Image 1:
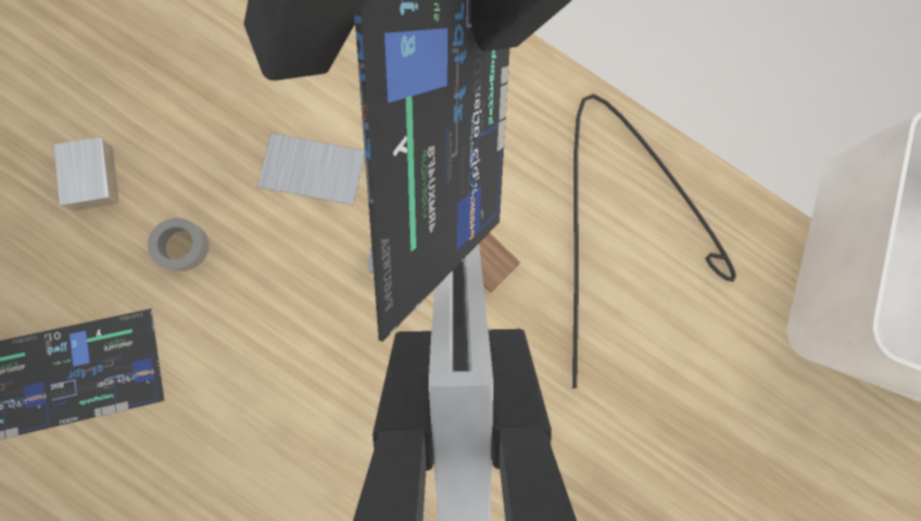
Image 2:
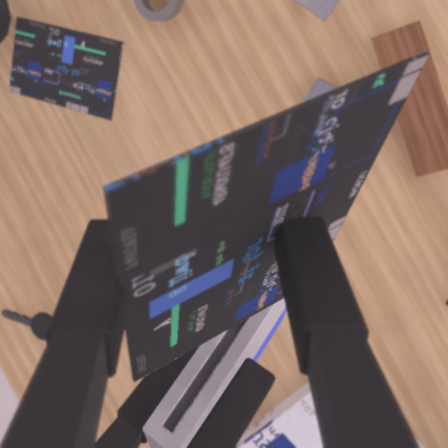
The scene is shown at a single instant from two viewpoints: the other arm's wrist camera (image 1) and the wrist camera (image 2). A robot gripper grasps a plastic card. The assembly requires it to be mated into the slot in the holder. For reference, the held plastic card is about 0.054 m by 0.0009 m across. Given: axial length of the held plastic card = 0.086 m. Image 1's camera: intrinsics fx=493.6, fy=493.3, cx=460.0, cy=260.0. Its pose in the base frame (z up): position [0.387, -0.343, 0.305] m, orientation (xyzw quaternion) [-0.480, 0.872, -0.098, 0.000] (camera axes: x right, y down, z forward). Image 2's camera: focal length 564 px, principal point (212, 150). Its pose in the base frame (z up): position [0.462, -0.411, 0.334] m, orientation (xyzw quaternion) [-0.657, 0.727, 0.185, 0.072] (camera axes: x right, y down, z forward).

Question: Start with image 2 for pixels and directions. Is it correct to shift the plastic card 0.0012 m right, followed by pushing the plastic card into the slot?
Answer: Not yet. Swing the plastic card's tail end 3 degrees left, pivoting on its tip. Turn it 25 degrees counterclockwise, as seen from its tail end. Then make that move, and slide it straight in.
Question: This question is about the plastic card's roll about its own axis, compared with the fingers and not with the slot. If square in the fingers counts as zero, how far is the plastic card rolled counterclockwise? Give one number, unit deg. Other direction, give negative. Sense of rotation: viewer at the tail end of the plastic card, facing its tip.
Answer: 29
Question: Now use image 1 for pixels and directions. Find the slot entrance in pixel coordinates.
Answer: (458, 276)
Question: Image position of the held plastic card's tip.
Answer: (452, 269)
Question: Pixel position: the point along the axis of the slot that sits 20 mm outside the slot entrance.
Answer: (456, 185)
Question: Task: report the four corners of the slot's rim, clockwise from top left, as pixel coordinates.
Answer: (452, 219), (462, 219), (469, 369), (452, 369)
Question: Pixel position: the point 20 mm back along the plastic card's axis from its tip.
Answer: (453, 175)
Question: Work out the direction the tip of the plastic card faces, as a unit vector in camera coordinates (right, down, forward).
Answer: [-0.02, 0.89, 0.46]
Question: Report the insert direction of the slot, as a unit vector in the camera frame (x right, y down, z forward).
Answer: [0.02, 0.87, 0.50]
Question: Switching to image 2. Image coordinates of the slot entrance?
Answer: (232, 332)
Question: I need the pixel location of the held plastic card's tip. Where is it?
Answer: (228, 327)
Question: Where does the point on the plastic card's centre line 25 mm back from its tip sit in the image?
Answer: (238, 289)
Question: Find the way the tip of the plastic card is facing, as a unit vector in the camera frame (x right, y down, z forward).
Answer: [-0.07, 0.60, 0.80]
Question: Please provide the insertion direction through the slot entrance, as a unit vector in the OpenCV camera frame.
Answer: [-0.02, 0.59, 0.81]
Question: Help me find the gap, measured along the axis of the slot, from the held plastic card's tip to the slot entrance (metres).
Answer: 0.0018
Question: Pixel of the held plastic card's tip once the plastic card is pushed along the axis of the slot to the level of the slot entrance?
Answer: (227, 330)
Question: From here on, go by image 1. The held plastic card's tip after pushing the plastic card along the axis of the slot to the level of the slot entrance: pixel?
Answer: (452, 276)
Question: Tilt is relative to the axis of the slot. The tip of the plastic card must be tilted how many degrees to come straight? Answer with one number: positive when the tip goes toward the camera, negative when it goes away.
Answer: -2°
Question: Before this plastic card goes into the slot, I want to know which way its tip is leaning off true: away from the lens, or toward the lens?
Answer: Toward the lens
